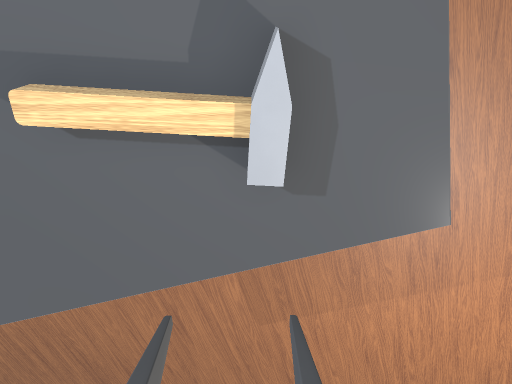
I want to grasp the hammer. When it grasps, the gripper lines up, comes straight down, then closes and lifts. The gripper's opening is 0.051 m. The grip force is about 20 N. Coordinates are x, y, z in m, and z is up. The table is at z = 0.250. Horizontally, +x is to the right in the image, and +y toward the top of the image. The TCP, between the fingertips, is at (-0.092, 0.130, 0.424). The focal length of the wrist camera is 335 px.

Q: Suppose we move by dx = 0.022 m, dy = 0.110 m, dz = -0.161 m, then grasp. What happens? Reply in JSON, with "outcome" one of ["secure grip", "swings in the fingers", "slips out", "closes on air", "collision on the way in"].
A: {"outcome": "slips out"}
